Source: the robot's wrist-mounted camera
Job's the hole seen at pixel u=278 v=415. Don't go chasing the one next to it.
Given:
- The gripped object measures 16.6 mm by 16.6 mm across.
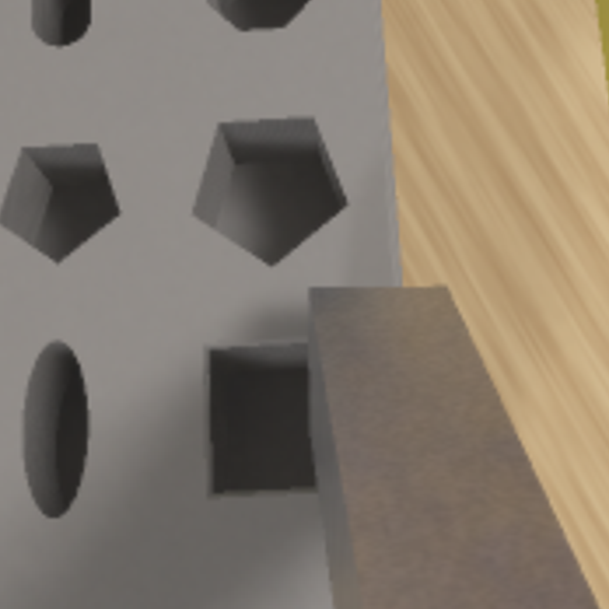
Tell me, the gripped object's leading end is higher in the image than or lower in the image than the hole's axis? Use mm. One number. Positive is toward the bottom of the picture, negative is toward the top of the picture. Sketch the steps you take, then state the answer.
Lower end at x=378, y=356, hole at x=278, y=415
Gap along the axis ≈ 6.1 mm
Pushed straight in, it lands at x=379, y=363
Its miss has a component of 50.4 px toward the top of the picture
Scale that way ≈ 8.53 px/mm
Offset = 50.4 / 8.53 = 5.9 mm
Answer: -5.9

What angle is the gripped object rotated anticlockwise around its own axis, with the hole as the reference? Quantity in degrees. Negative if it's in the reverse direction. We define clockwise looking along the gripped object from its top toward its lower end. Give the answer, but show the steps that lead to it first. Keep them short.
Across its lower end, its midline runs from x=308, y=357 to x=447, y=354
Matched to the hole, that would run from x=308, y=360 to x=447, y=351
So it's rolled about 3° clockwise
Answer: -3

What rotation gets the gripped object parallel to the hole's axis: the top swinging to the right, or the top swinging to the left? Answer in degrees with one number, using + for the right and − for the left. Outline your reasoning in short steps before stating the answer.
Lower end at x=378, y=356
50 mm back along its center line: x=430, y=540
If it were straight, that would be at x=368, y=271
The difference has a component of 53.2 px to the right
At about 11.12 px/mm, that's 53.2 / 11.12 = 4.8 mm
Its top leans asin(4.8 / 50) = 6° that way, so its lower end points to the left
Answer: -6

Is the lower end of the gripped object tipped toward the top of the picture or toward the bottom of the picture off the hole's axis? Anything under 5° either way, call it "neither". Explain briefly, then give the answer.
Lower end at x=378, y=356
50 mm back along its center line: x=430, y=540
If it were straight, that would be at x=368, y=271
The difference has a component of 262.0 px toward the bottom of the picture
At about 11.61 px/mm, that's 262.0 / 11.61 = 22.6 mm
Its top leans asin(22.6 / 50) = 27° that way, so its lower end points toward the top of the picture
Answer: Up
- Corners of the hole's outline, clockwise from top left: x=207, y=347, x=343, y=339, x=352, y=485, x=211, y=492
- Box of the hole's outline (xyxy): [207, 339, 352, 492]
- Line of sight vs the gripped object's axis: 19°
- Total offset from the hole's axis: 13.7 mm
